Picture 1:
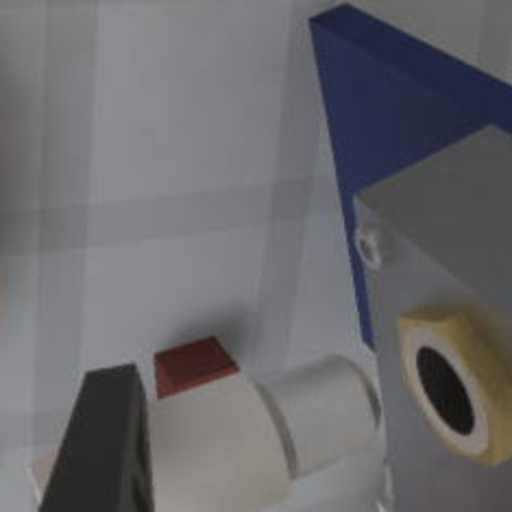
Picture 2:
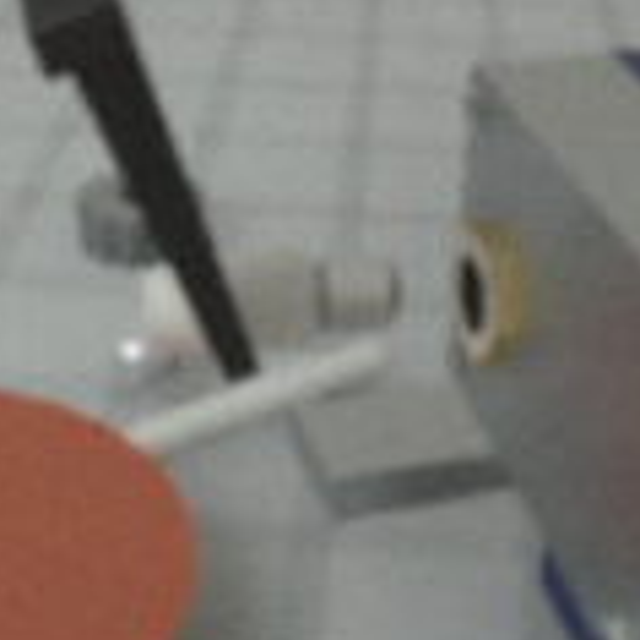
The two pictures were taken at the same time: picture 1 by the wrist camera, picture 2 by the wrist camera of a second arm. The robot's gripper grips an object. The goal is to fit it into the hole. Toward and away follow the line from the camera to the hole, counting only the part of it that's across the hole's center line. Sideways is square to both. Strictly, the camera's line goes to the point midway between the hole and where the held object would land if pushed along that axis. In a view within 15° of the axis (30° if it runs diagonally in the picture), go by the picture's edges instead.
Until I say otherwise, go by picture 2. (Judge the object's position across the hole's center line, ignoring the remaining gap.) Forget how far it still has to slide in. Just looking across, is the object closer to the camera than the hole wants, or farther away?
farther away
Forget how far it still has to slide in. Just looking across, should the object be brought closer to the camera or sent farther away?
closer
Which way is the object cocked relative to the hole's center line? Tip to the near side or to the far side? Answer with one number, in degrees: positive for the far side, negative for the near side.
-5
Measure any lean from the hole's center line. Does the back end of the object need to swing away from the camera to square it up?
No
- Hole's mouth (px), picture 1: (444, 391)
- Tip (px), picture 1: (363, 395)
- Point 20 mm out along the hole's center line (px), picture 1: (309, 464)
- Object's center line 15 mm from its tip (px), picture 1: (251, 440)
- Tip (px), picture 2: (395, 290)
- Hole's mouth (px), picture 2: (471, 295)
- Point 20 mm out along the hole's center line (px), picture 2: (351, 308)
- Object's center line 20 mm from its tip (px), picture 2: (273, 299)
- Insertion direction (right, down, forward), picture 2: [0.98, -0.10, 0.16]
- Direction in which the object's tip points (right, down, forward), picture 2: [1.00, -0.08, 0.06]
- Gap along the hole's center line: 11.0 mm
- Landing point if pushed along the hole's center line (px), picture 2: (460, 283)
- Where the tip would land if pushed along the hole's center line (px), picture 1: (437, 355)
